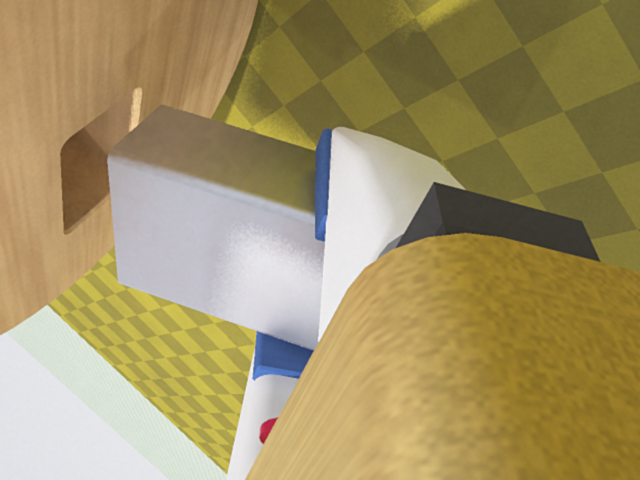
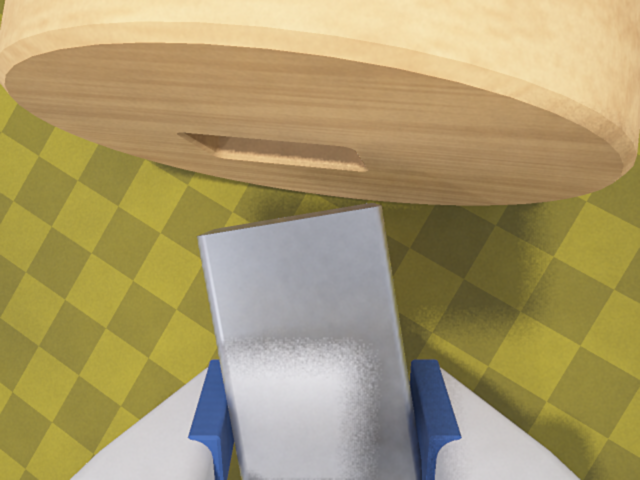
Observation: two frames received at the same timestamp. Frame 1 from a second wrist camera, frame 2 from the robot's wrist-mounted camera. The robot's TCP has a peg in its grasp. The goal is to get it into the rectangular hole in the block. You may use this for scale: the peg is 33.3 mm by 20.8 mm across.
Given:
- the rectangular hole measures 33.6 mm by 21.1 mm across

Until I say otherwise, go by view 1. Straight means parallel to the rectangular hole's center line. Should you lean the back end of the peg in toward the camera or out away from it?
away
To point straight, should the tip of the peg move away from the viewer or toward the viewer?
toward
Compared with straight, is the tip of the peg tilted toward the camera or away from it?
The tip is tilted 7.6° away from the camera.
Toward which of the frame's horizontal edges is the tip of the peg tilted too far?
Toward the bottom edge
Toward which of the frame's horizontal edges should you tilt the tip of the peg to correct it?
Toward the top edge
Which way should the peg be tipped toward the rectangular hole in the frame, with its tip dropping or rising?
rising
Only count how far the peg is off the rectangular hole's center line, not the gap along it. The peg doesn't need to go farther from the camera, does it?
Yes, it does.
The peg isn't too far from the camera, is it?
No, it isn't.
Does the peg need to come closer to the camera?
No.
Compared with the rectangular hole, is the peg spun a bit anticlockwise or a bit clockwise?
clockwise
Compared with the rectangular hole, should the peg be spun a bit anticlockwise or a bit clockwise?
anticlockwise
